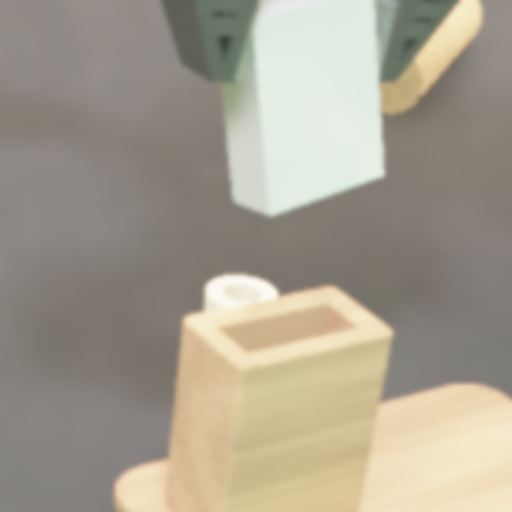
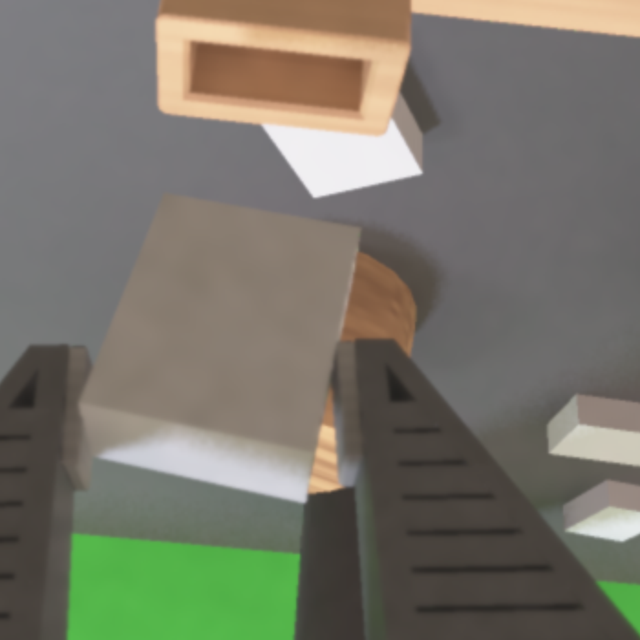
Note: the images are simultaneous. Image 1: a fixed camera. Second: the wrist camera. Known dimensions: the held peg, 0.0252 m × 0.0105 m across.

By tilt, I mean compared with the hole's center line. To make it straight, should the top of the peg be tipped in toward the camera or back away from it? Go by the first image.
It should be tipped 3 degrees in toward the camera.
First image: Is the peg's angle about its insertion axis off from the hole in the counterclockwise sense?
Yes.
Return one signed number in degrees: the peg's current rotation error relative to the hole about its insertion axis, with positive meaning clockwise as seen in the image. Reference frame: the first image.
-3
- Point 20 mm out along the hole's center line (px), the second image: (264,194)
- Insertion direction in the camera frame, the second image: [0.11, -0.86, 0.49]
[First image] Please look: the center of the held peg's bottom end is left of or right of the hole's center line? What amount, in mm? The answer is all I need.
0 mm
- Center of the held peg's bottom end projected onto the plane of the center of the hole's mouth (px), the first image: (289,324)
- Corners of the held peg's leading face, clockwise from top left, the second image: (164,192), (361,227), (351,284), (166,249)
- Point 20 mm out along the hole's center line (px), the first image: (303,225)
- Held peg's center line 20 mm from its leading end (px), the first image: (300,76)
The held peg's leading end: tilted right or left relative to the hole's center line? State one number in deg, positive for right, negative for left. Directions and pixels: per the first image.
12
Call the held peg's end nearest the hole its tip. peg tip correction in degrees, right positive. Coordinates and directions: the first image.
-12
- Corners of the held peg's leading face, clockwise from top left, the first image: (233,201), (345,162), (383,175), (270,215)
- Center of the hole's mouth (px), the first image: (289,324)
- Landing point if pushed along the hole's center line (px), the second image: (277,81)
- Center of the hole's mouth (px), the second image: (277,81)
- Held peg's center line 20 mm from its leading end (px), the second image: (222,359)
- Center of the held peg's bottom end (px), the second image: (259,239)
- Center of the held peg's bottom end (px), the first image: (309,188)
